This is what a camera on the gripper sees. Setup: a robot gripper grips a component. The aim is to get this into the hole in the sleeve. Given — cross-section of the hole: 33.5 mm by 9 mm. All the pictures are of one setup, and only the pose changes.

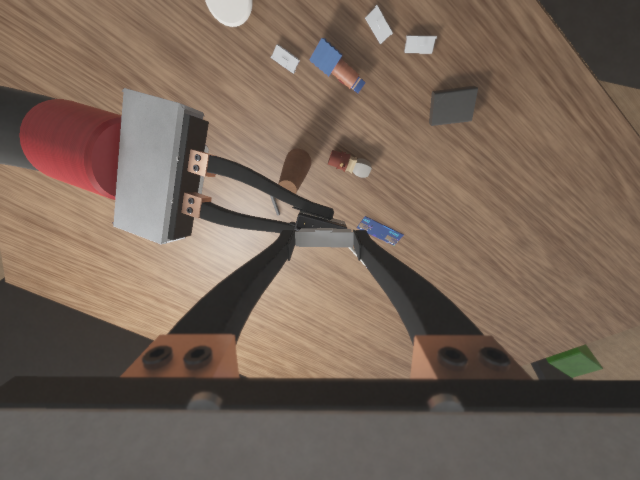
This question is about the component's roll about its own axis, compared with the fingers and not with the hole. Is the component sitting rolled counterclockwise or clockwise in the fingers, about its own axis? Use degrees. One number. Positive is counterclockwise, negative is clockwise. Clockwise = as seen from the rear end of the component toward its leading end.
0
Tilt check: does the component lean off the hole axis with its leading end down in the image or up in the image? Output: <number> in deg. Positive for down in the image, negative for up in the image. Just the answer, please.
5
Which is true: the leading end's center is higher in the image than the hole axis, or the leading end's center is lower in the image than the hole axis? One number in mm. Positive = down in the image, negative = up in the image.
1.1
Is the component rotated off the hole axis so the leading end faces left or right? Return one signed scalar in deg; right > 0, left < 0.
4
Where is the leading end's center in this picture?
[325, 235]
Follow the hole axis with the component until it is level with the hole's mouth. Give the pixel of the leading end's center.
[325, 230]
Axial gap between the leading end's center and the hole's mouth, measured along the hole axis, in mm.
Hard to tell when looking along the axis: roughly 6 to 26 mm. A look from the side would settle it.

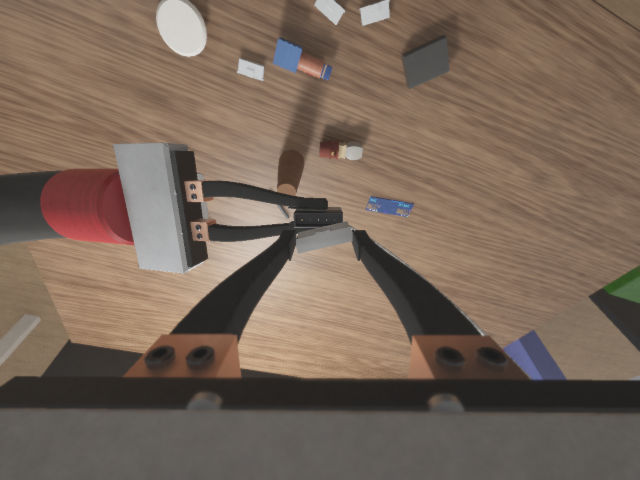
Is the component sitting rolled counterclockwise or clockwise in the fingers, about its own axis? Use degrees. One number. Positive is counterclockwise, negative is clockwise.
13
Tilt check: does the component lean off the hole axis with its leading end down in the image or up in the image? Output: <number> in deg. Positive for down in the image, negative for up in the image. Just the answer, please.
0
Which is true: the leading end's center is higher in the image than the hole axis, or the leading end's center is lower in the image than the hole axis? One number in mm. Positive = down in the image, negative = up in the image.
3.4
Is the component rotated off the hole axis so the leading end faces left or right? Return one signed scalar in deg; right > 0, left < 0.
0
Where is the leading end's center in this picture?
[324, 232]
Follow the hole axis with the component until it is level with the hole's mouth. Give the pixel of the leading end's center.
[324, 224]
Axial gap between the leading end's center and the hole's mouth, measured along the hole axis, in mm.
Hard to tell when looking along the axis: roughly 15 to 35 mm. A look from the side would settle it.

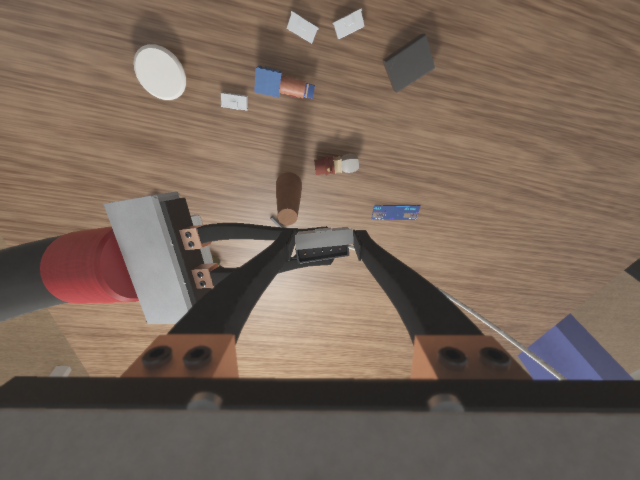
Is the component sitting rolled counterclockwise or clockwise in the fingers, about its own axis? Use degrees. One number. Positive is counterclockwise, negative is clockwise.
6
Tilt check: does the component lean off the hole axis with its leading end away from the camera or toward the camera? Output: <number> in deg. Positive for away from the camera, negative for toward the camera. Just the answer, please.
6
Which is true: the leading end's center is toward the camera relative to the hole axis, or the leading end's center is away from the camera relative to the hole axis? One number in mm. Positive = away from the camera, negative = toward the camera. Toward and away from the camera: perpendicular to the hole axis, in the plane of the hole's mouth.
-12.5
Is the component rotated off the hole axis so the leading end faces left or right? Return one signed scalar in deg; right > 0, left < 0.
-1
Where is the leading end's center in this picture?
[323, 235]
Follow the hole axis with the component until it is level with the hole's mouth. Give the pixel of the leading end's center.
[323, 234]
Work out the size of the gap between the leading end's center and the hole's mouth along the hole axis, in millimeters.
3.6

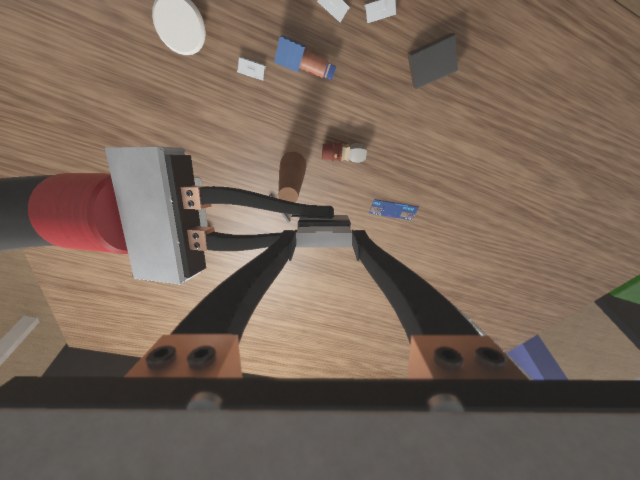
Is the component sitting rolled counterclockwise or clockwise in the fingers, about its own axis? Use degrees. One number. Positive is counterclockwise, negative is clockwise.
0
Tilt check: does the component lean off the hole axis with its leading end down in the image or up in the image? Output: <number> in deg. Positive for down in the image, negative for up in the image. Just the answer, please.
0
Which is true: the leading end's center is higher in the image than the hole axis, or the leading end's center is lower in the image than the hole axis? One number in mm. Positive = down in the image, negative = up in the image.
0.0
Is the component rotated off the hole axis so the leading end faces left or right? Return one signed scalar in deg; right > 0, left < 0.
0
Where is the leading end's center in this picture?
[324, 232]
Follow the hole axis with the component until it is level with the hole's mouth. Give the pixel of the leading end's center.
[324, 230]
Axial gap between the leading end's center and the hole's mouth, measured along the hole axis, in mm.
Hard to tell when looking along the axis: roughly 0 to 19 mm. A look from the side would settle it.

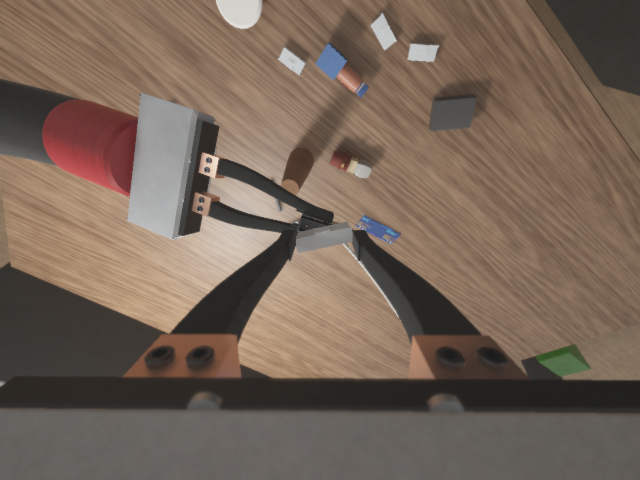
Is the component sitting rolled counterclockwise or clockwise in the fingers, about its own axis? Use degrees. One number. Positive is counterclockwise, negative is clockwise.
13
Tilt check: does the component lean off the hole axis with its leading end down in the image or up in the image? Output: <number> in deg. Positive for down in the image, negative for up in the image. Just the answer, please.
0
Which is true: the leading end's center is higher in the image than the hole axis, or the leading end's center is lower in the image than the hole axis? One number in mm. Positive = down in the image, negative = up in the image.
-6.5
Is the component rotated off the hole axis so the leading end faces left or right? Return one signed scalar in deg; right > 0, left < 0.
0
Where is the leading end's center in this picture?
[324, 232]
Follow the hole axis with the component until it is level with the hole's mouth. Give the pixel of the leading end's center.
[324, 222]
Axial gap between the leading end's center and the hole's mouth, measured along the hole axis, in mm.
Hard to tell when looking along the axis: roughly 21 to 42 mm. A look from the side would settle it.

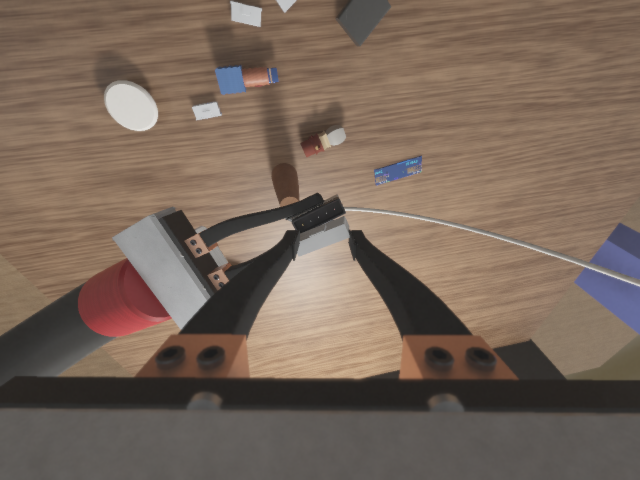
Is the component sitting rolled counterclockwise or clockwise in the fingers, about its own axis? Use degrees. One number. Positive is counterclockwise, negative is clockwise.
25
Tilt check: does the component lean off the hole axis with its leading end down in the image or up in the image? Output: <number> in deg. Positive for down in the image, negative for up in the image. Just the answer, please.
-7
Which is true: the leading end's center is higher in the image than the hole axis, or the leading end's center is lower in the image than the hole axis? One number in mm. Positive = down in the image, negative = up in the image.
7.2
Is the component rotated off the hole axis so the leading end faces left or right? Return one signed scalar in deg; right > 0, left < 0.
7
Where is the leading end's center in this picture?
[324, 230]
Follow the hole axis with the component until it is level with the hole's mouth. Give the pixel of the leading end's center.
[324, 228]
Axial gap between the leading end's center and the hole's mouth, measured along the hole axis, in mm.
Hard to tell when looking along the axis: roughly 0 to 18 mm. A look from the side would settle it.

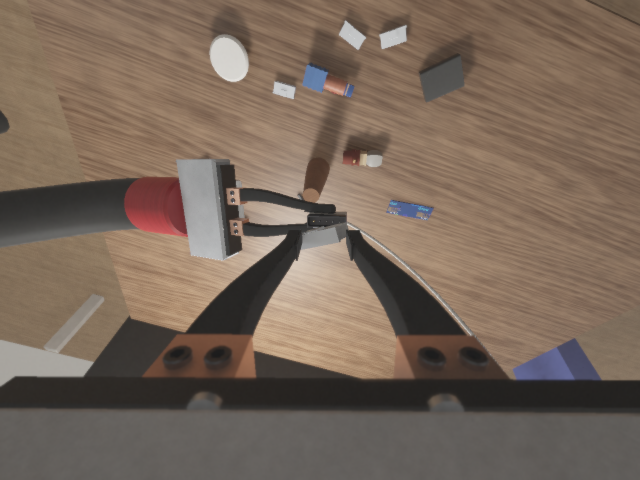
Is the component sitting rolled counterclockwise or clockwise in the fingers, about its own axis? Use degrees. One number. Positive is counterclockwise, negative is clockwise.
19
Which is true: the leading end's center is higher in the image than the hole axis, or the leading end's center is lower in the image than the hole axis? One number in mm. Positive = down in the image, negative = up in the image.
-9.3
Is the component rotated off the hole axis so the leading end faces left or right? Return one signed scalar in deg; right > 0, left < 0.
22
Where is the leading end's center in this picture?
[326, 233]
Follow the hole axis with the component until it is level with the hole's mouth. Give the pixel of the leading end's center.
[336, 212]
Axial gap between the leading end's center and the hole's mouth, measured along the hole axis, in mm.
Hard to tell when looking along the axis: roughly 62 to 88 mm. A look from the side would settle it.

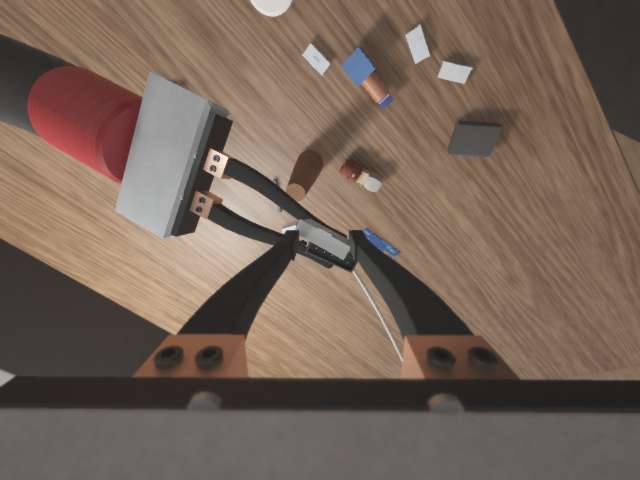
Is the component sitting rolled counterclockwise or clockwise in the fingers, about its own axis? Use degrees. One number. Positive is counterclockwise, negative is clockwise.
-27
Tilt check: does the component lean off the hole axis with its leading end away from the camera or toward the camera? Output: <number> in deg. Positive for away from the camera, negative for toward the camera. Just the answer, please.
9
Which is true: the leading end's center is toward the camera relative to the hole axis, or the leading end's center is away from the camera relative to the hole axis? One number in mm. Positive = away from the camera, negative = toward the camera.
-16.3
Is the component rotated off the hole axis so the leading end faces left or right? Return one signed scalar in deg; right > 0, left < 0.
14
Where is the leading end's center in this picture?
[328, 235]
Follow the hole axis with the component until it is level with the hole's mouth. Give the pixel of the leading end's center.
[328, 233]
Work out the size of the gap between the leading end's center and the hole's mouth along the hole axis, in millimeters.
5.3
